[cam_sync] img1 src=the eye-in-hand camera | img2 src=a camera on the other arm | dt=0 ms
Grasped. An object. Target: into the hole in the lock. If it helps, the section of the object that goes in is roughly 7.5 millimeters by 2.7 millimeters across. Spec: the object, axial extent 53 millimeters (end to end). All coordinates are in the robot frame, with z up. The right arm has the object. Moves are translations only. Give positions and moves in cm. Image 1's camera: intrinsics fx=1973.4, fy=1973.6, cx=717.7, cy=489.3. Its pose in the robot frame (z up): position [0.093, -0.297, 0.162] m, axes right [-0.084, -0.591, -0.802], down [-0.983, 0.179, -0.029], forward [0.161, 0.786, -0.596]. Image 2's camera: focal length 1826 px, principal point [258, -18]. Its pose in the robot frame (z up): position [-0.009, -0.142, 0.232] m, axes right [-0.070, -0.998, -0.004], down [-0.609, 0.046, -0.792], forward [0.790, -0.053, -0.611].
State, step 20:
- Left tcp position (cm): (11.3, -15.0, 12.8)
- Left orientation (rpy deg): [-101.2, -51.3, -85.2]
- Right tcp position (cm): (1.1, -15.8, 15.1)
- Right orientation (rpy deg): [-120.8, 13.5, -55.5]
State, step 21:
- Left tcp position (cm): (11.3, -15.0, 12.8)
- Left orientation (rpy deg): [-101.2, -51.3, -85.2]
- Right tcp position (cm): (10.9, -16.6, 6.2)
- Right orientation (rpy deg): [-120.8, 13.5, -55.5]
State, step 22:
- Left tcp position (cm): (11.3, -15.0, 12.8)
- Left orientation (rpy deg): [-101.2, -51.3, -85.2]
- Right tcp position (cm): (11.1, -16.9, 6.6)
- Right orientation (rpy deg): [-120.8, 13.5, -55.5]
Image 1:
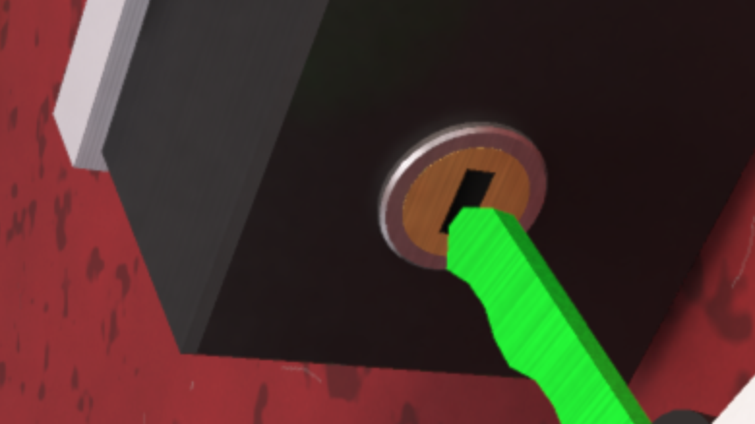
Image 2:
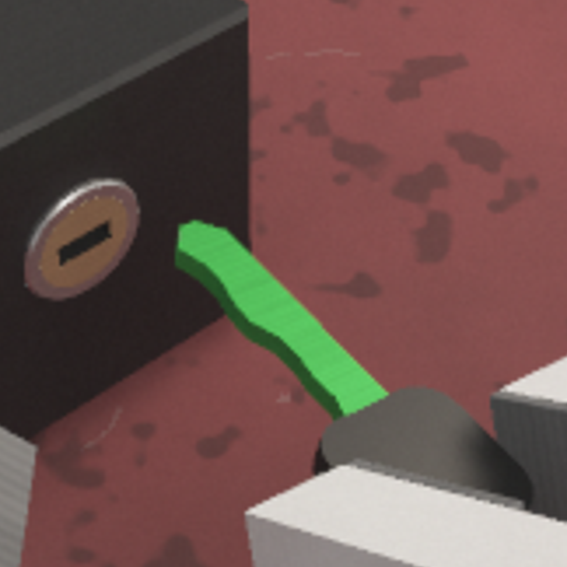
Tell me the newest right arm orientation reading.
[-120.8, 13.5, -55.5]
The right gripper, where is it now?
(11.1, -16.9, 6.6)
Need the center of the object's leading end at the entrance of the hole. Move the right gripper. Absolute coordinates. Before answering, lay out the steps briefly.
Now at (11.1, -16.9, 6.6)
Move by (0.7, 1.3, -0.8)
x: 11.1 + 0.7 = 11.8
y: -16.9 + 1.3 = -15.6
z: 6.6 - 0.8 = 5.8
Final answer: (11.8, -15.6, 5.8)
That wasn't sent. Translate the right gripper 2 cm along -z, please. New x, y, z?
(11.1, -16.9, 4.6)
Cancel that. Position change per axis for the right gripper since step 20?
(10.0, -1.1, -8.5)
